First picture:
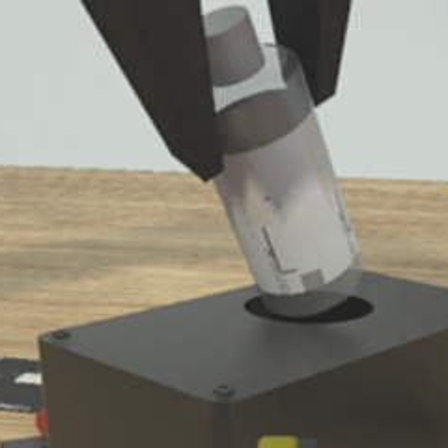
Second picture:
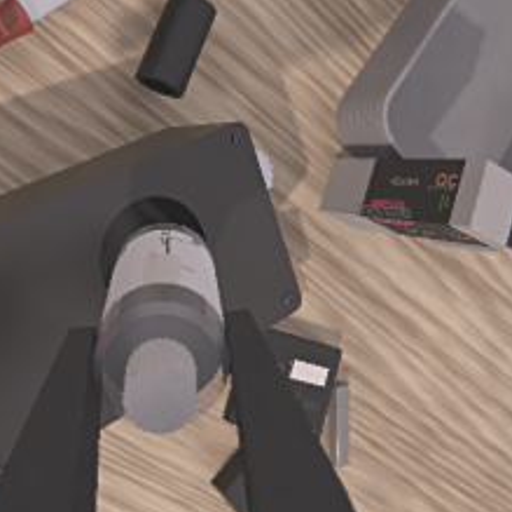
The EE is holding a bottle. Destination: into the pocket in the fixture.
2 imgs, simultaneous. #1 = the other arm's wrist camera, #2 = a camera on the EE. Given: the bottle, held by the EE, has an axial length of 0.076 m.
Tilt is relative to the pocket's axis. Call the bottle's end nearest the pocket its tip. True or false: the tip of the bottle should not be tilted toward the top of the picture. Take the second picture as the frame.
True
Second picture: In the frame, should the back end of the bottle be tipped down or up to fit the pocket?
up
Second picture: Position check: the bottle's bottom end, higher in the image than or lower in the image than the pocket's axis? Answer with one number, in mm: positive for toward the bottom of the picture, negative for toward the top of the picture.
3
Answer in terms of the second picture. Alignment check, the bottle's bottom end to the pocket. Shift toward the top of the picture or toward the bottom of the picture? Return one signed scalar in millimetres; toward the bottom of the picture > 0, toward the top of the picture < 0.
-3
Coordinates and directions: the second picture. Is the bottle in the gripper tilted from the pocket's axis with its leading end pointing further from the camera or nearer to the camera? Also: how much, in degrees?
further, 22°
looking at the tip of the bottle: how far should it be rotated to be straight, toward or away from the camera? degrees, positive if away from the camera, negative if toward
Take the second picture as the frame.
-22°
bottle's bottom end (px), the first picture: [314, 286]
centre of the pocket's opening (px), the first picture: [308, 306]
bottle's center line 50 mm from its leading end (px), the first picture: [255, 125]
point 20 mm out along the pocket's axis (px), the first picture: [310, 235]
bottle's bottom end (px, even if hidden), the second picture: [164, 267]
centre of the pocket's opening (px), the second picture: [155, 255]
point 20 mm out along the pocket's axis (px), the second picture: [184, 264]
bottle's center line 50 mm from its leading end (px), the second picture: [162, 340]
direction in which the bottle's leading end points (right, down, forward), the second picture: [-0.04, -0.17, 0.98]
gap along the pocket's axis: 6 mm
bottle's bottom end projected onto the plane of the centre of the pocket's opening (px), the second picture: [156, 265]
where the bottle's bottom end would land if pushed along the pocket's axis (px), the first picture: [314, 308]
